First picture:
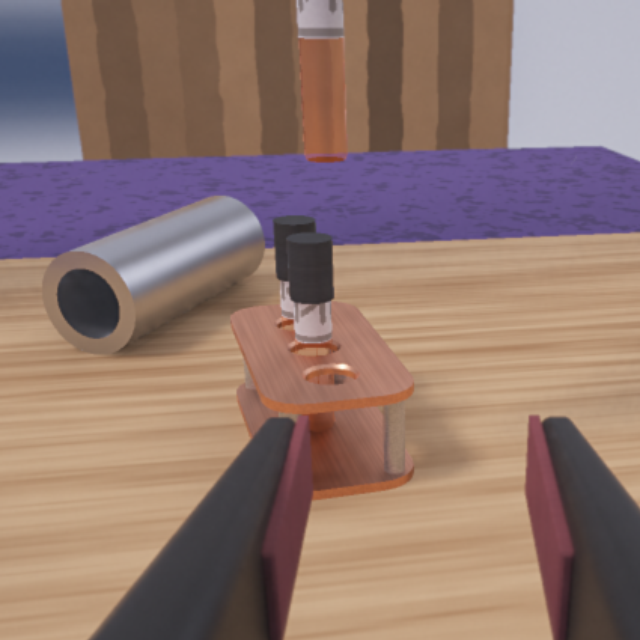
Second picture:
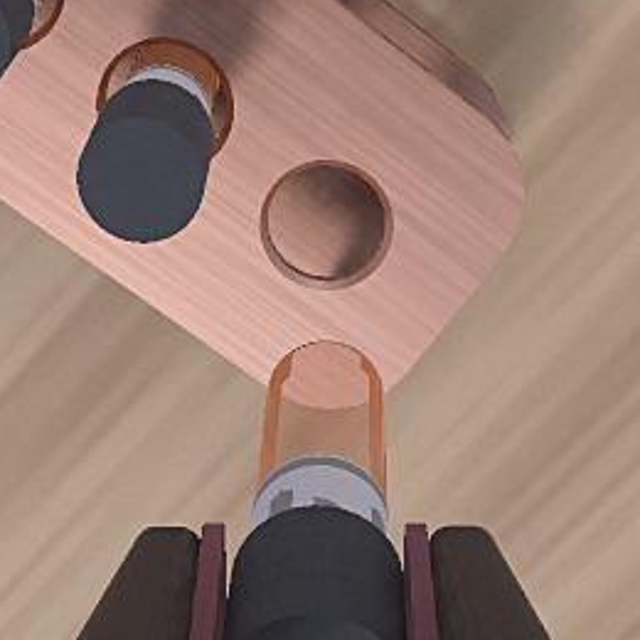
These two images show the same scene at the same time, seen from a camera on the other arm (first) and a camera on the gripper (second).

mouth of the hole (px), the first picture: [330, 374]
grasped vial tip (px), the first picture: [326, 159]
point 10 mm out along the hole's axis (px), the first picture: [329, 332]
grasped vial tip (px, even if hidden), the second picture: [325, 392]
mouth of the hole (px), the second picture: [326, 226]
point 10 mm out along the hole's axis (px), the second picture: [326, 256]
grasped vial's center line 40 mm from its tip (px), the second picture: [315, 633]
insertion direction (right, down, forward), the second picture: [0.00, -0.44, 0.90]
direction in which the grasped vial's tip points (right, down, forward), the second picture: [0.01, -0.44, 0.90]
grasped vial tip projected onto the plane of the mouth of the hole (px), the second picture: [327, 218]
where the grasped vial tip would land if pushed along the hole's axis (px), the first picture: [333, 373]
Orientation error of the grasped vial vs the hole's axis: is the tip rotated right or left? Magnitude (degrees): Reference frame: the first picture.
0°
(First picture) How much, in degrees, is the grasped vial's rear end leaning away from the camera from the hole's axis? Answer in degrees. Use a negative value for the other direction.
1
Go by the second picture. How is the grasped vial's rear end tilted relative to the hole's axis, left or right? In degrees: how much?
left, 1°
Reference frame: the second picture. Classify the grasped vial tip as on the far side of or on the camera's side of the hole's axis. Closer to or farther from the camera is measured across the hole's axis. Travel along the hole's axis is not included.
camera's side
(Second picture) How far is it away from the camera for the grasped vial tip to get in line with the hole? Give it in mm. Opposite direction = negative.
0.8
